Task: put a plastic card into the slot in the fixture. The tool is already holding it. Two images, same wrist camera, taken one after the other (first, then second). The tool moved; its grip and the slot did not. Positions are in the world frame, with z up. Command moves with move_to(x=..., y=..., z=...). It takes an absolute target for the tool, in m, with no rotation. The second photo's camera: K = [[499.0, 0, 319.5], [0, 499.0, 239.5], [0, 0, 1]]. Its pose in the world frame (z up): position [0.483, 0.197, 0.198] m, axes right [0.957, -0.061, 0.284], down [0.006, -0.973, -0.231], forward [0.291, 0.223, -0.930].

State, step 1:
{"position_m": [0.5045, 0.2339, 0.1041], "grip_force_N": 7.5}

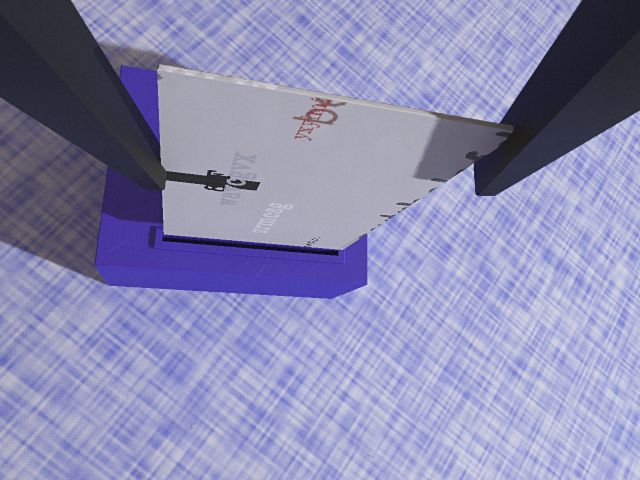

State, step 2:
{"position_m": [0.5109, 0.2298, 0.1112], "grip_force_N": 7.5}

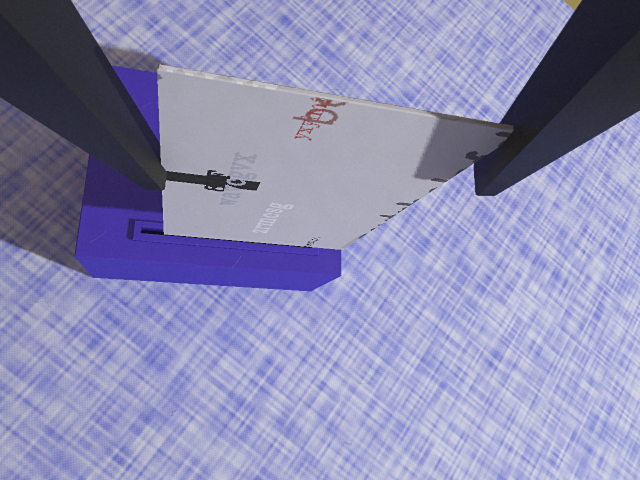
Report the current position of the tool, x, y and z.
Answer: [0.5109, 0.2298, 0.1112]

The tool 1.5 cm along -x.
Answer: move_to(x=0.4959, y=0.2298, z=0.1112)
